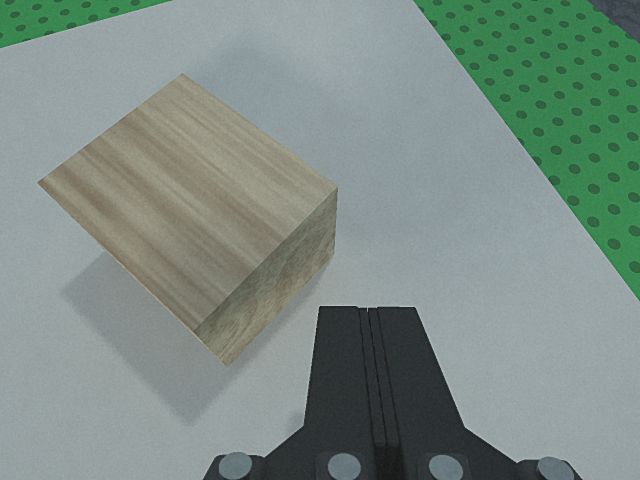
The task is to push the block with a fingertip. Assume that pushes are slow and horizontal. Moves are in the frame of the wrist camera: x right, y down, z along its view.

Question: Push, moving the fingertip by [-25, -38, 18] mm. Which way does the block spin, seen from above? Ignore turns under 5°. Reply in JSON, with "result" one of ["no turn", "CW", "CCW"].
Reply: {"result": "CCW"}

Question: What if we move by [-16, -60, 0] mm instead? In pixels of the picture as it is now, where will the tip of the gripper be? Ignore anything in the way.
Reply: [299, 84]
